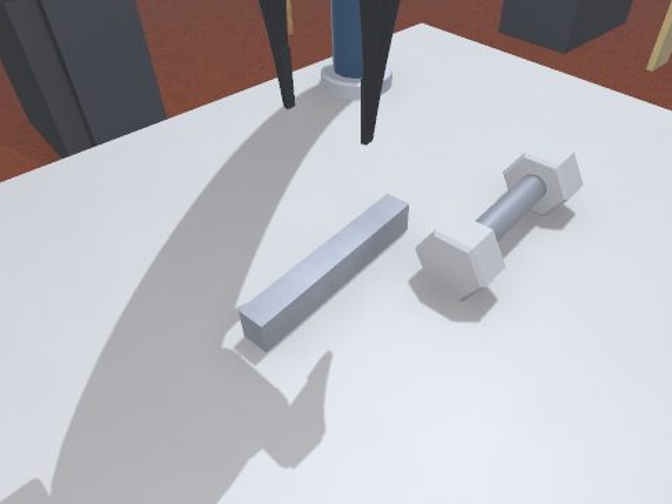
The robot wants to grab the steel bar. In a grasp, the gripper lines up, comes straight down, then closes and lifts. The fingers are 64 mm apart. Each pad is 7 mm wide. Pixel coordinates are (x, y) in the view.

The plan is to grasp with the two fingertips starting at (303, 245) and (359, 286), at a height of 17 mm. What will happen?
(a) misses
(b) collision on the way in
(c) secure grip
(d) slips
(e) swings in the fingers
c
